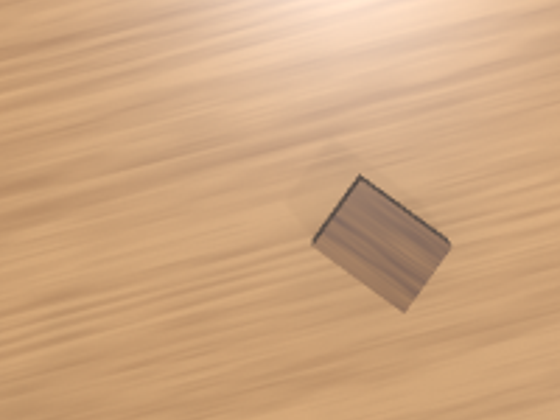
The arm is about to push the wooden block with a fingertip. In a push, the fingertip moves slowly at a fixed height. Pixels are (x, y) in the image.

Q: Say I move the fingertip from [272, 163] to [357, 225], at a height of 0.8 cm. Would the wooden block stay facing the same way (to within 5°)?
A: Yes
